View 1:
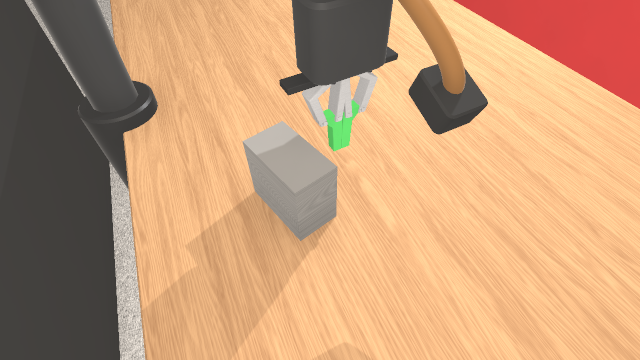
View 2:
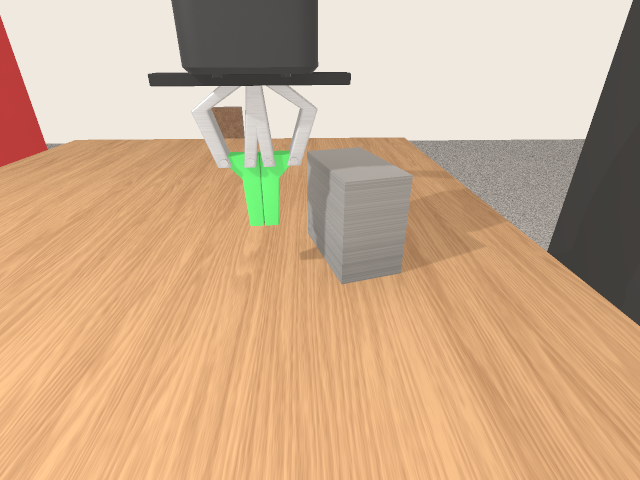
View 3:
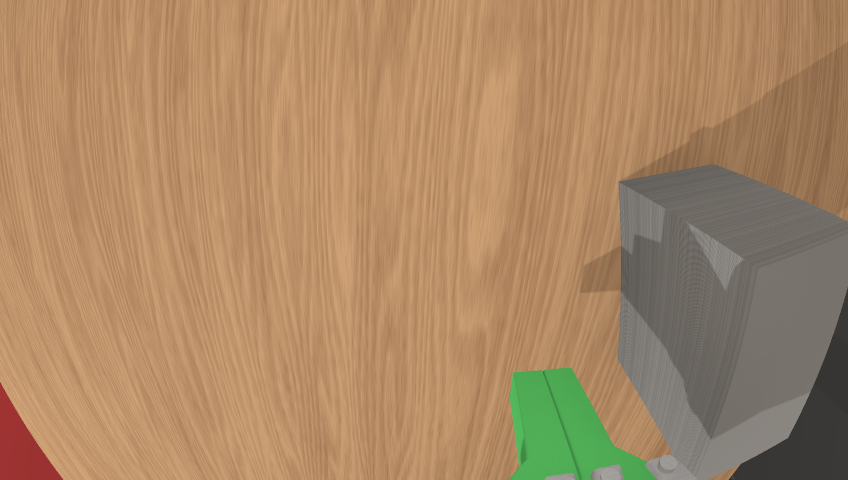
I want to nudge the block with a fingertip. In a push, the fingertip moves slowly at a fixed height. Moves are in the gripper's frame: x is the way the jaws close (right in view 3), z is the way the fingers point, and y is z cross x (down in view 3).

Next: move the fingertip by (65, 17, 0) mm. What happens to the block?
It slides, and turns counterclockwise by about 40° (seen from above).

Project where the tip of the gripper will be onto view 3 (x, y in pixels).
(695, 394)

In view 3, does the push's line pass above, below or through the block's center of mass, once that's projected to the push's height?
Below it

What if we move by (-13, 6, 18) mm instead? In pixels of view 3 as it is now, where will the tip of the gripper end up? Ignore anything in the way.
(488, 365)
